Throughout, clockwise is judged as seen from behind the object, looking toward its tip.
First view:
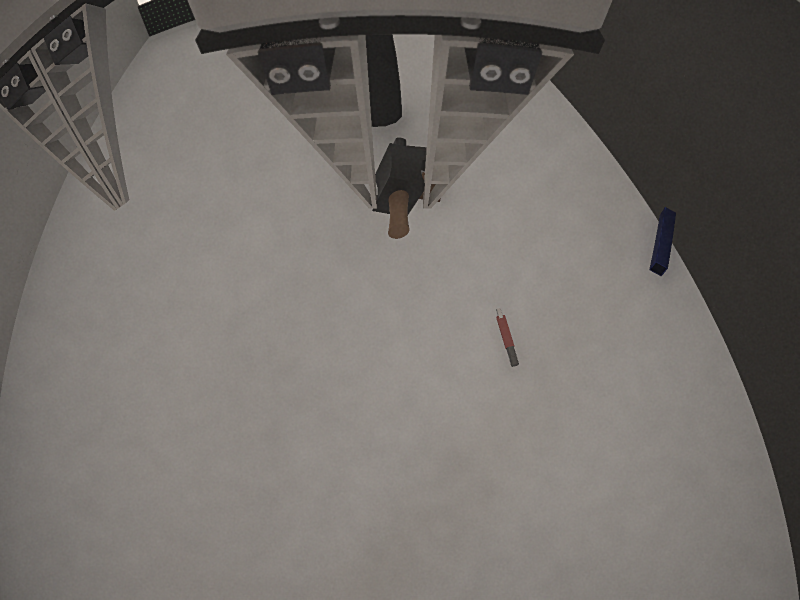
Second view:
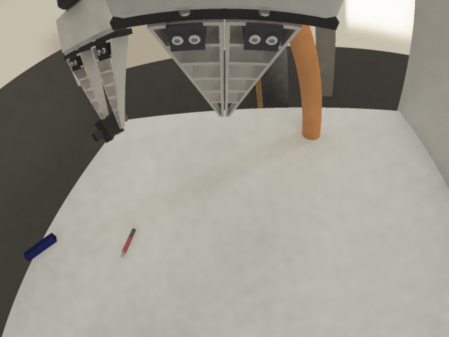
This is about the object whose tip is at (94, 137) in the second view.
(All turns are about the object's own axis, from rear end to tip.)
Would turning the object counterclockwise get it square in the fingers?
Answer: yes

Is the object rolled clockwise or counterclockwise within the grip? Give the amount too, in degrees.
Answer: clockwise, 19.0 degrees
